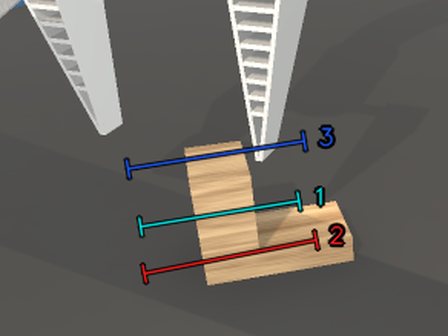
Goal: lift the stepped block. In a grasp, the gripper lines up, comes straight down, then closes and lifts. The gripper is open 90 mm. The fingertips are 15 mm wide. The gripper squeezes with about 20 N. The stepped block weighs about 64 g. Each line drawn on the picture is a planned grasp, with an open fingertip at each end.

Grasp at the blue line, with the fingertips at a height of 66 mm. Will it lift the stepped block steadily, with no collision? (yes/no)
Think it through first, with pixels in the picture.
Open fingertips: (127, 168) and (304, 141)
Way in: clear.
Between the pads: nothing. They close 4 mm short of it.
Answer: no
